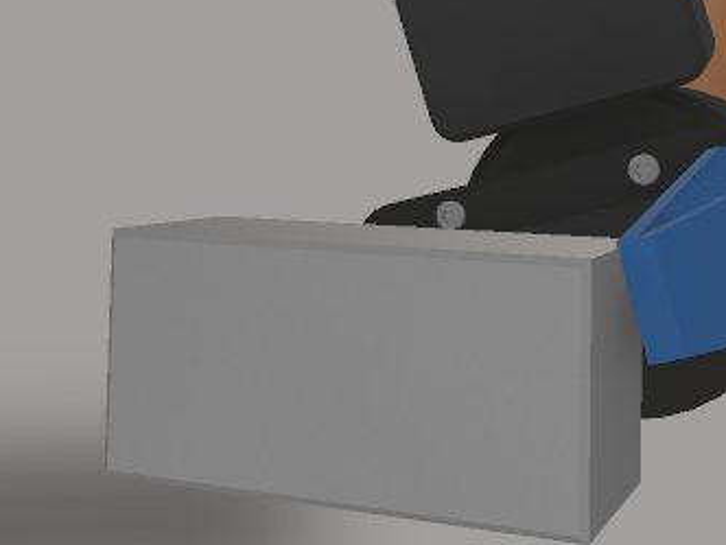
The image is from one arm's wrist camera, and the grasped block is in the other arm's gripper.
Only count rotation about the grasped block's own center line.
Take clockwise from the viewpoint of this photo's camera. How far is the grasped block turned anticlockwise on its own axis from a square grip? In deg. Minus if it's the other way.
-15
